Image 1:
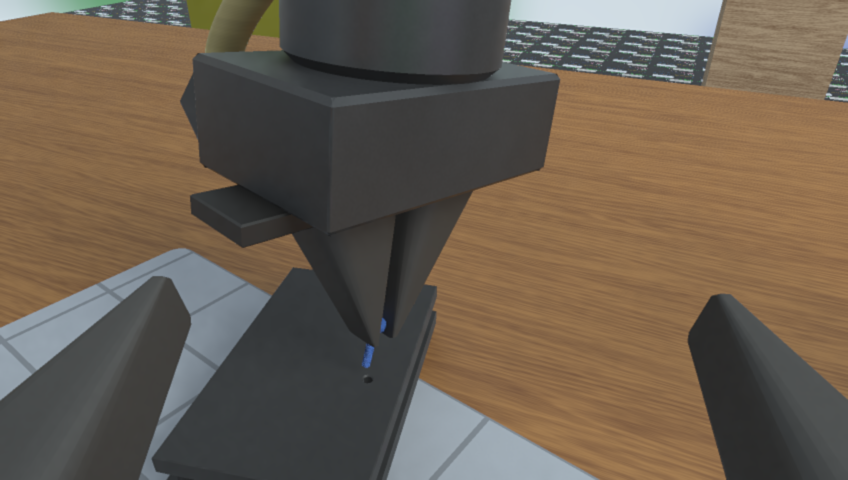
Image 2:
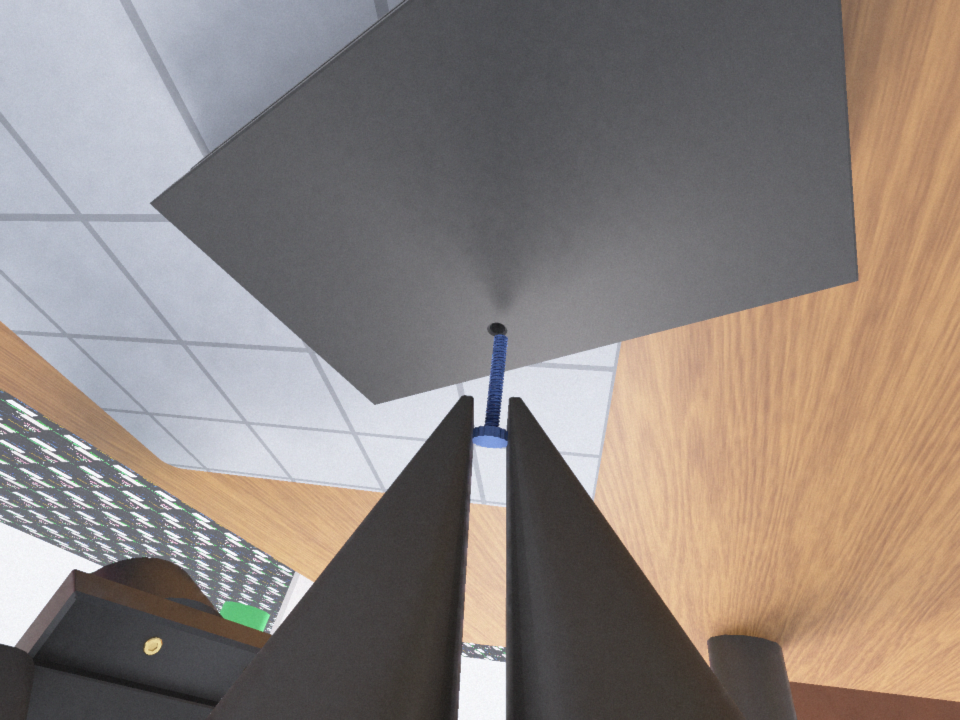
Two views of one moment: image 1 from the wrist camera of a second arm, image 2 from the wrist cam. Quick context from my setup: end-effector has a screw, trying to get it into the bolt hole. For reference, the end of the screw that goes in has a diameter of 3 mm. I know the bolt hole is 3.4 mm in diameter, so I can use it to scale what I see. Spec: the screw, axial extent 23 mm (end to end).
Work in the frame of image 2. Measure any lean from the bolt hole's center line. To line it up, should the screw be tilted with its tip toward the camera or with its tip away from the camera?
Tilt it 12.8° with its tip away from the camera.

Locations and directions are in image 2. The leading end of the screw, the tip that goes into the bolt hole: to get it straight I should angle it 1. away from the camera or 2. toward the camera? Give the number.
1

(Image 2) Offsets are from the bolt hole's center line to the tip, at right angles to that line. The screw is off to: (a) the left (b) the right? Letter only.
b

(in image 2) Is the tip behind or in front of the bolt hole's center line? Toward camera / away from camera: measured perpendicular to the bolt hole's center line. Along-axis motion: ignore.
in front

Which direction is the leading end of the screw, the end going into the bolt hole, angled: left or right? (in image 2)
left
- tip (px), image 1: (365, 364)
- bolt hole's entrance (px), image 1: (367, 378)
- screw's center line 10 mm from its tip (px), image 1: (370, 346)
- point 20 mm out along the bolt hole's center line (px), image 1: (365, 336)
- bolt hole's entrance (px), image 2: (497, 329)
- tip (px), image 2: (501, 337)
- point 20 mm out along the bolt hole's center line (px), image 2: (482, 402)
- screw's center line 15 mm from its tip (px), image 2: (494, 403)
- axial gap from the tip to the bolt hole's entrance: 4 mm
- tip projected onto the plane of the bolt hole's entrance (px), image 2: (503, 322)
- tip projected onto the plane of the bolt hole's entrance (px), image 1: (366, 373)
